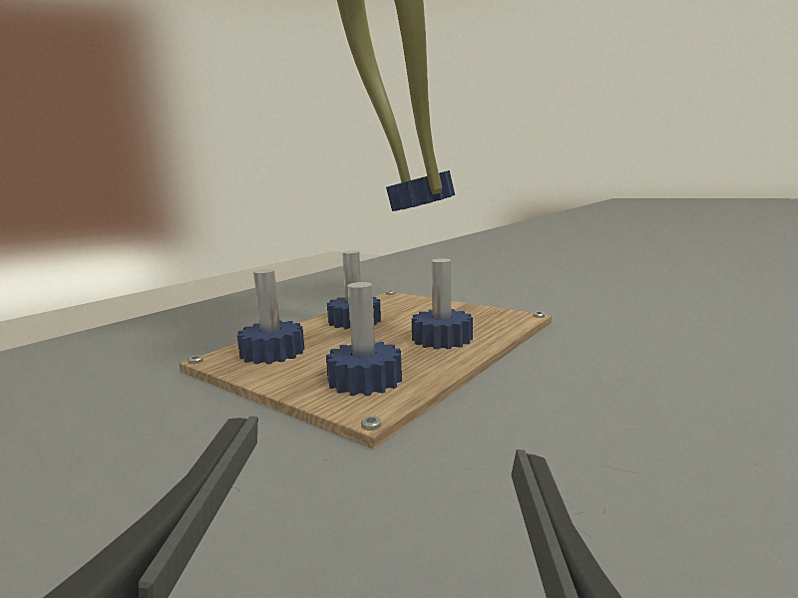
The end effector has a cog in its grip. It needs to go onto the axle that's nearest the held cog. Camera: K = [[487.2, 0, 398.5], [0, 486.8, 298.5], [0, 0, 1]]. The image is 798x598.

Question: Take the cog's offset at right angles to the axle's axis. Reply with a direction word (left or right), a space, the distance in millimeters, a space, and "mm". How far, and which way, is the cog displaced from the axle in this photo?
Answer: left 8.1 mm

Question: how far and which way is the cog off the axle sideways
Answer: 8.1 mm left

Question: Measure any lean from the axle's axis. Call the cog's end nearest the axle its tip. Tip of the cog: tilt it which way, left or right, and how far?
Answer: 13° to the left

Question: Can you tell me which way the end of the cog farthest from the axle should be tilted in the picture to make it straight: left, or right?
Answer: Right
